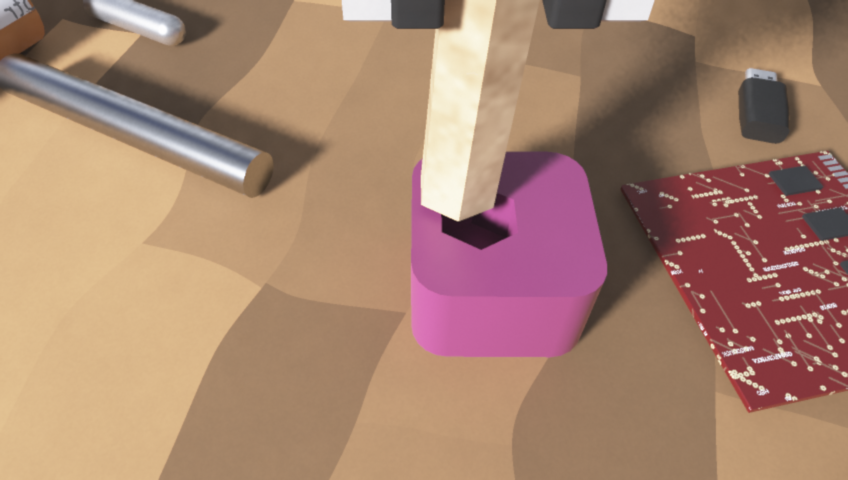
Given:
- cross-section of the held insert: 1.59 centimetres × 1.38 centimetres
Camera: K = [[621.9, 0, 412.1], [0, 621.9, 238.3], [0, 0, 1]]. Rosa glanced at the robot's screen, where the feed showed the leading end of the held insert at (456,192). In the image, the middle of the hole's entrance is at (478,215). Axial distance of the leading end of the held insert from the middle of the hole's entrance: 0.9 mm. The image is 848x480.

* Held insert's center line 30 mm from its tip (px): (478,55)
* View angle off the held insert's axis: 47°
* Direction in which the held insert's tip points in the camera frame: [-0.06, 0.67, 0.74]
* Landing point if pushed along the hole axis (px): (456,195)
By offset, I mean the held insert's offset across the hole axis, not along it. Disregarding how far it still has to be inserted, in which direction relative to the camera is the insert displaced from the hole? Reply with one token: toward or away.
away
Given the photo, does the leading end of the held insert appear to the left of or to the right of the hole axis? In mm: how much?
Left, 4.7 mm
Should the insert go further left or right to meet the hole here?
right
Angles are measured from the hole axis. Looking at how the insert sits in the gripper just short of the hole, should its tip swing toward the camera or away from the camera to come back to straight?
Its tip should swing 5° away from the camera.
